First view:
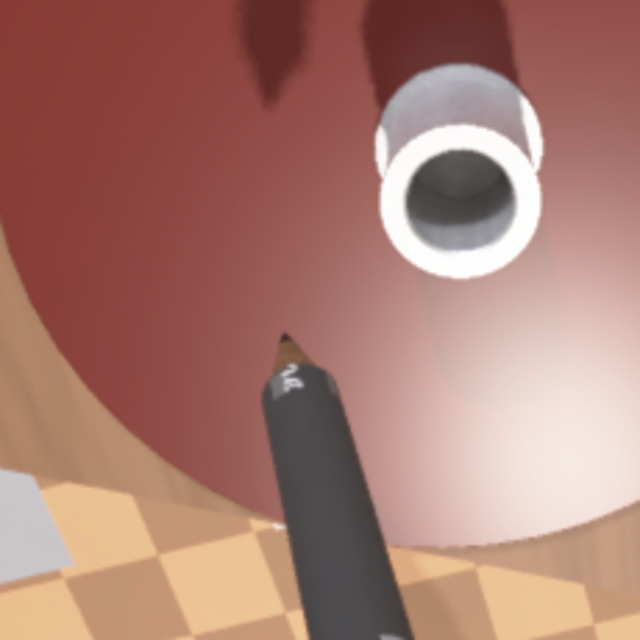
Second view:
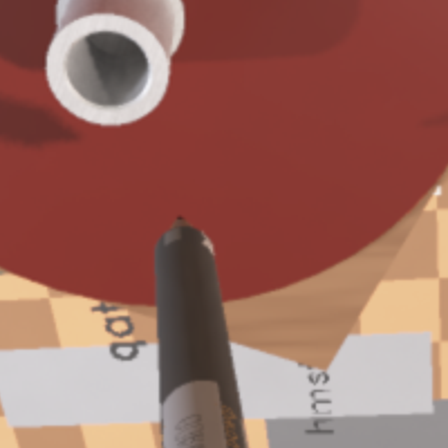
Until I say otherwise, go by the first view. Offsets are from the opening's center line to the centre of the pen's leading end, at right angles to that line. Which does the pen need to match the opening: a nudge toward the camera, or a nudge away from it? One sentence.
It needs a nudge toward the camera.

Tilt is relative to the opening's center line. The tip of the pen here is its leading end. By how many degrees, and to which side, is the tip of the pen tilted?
14° to the left

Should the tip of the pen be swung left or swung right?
It should be swung right.

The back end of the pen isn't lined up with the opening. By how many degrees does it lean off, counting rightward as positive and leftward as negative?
+14°

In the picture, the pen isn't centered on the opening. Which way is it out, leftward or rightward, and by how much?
Leftward, 23 mm
